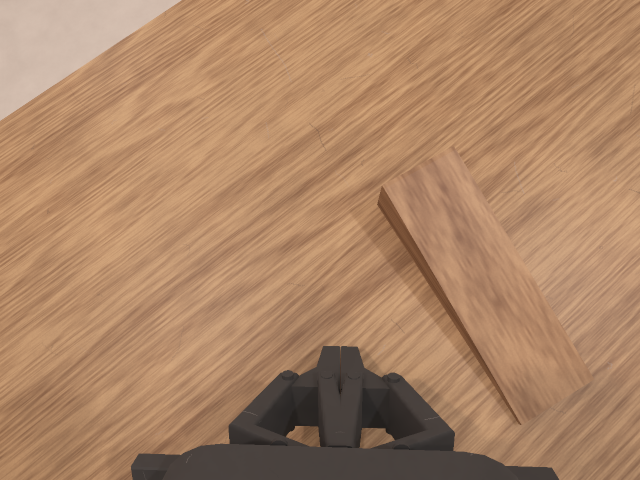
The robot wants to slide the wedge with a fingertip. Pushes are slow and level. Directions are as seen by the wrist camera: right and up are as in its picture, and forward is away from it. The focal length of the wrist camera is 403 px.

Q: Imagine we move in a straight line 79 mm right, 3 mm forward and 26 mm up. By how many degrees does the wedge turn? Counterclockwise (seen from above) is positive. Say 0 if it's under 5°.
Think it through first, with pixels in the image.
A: The push goes from (340, 363) to (510, 304).
In the image, it goes mostly right.
The center of mass is at (462, 254).
The push's line passes below the center of mass.
Pushing right, below the center of mass, turns it counterclockwise.
Answer: 34

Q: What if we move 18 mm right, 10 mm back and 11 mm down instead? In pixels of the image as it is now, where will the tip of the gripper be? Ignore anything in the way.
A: (384, 396)
